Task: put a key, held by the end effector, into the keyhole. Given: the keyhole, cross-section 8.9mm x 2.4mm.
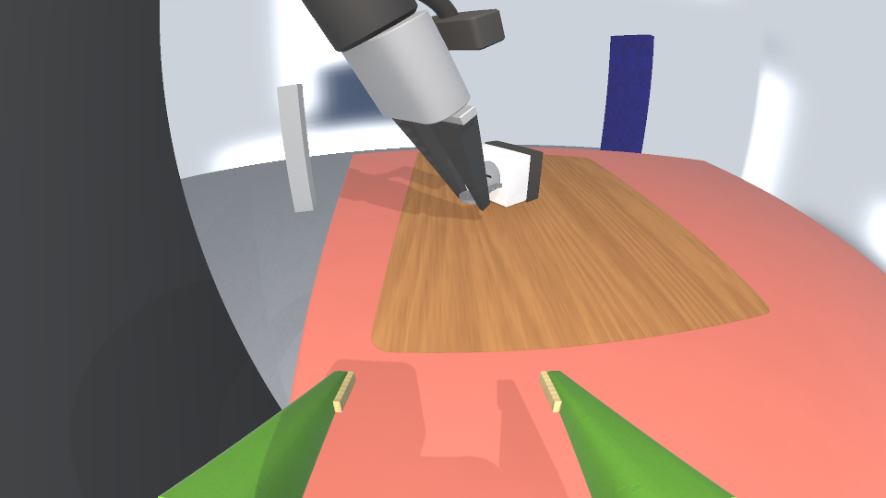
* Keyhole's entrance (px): (488, 176)
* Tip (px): (501, 184)
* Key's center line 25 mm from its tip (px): (484, 191)
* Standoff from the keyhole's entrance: 1.2 mm
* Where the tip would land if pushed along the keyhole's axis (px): (502, 184)
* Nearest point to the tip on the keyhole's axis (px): (487, 176)

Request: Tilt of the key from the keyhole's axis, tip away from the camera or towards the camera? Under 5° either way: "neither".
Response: neither

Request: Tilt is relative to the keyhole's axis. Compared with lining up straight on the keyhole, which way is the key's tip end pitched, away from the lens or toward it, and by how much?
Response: Away from the lens, 2°

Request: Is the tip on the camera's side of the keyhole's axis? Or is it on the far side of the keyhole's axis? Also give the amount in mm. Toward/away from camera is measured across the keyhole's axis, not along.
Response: 15.3 mm to the camera's side

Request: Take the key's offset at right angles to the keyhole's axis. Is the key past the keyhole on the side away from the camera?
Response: No

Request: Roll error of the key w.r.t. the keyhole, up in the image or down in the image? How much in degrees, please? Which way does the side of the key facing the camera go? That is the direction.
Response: Hard to tell from this view: somewhere between 26° up and 13° down. I'd look again from closer, or from another side.

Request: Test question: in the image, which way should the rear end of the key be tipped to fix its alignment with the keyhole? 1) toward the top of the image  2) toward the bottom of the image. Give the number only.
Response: 1

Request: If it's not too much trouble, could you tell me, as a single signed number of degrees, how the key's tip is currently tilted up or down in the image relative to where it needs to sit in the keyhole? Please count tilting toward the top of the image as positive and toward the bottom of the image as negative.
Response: +5°

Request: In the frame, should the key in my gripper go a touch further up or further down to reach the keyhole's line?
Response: up

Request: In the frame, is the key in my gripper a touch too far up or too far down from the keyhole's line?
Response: down
